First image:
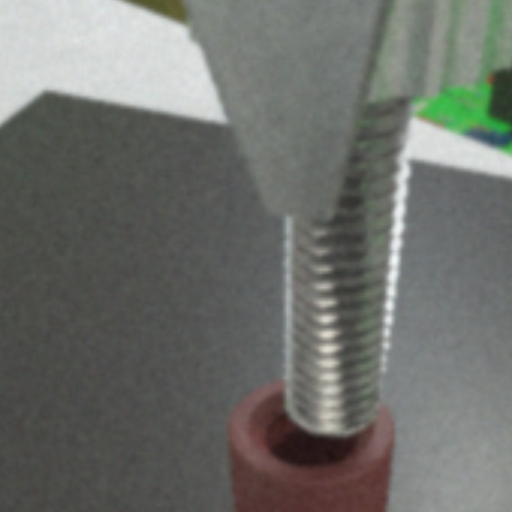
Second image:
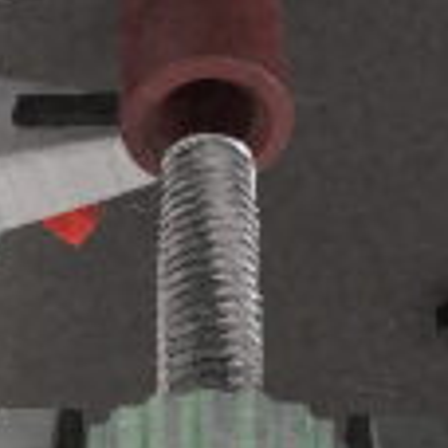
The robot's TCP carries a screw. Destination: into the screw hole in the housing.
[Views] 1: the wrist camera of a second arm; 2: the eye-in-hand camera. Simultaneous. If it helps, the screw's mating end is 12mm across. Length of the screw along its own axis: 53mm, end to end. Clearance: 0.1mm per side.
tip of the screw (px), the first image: [332, 406]
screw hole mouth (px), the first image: [311, 424]
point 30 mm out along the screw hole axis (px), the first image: [313, 193]
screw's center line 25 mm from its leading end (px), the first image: [343, 217]
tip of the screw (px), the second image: [207, 164]
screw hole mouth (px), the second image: [206, 129]
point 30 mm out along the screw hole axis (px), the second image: [221, 321]
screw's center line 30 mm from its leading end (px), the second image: [210, 365]
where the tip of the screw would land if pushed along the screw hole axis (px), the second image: [206, 145]
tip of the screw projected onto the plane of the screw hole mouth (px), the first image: [331, 427]
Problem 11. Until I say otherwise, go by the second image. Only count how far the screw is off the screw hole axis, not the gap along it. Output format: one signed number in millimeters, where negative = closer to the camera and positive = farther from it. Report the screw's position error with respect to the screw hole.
2.7
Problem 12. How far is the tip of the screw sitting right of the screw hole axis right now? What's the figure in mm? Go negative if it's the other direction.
-0.2
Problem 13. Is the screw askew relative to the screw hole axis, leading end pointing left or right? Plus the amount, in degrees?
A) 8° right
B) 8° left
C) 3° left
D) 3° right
D
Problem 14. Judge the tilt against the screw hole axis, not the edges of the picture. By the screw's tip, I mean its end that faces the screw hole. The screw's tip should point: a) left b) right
a
